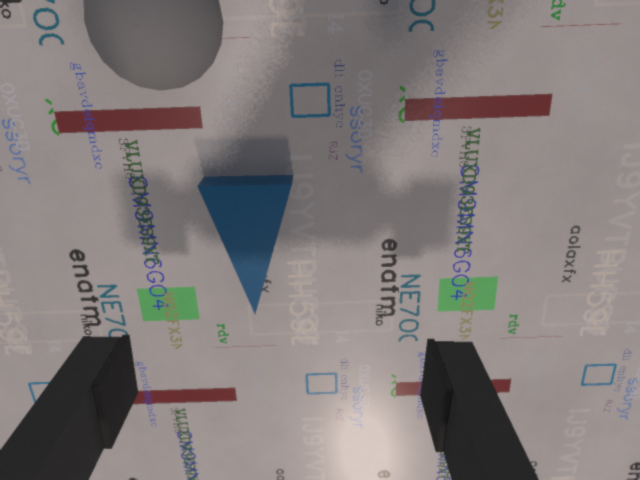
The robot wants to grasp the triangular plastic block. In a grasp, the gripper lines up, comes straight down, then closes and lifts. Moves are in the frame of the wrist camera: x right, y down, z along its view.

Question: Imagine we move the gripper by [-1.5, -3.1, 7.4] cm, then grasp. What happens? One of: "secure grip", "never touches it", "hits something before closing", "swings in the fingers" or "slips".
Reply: secure grip

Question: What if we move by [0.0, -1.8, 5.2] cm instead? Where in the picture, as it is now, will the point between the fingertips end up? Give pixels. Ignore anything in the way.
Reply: [289, 294]

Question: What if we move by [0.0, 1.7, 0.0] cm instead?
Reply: [279, 417]

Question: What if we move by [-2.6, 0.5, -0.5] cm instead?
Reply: [196, 385]

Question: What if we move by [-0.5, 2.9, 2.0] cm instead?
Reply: [270, 431]

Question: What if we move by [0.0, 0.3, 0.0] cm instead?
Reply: [279, 373]

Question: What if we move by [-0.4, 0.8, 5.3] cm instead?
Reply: [280, 354]

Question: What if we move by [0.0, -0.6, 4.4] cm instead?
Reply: [288, 325]

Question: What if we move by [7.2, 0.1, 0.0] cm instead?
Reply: [498, 369]
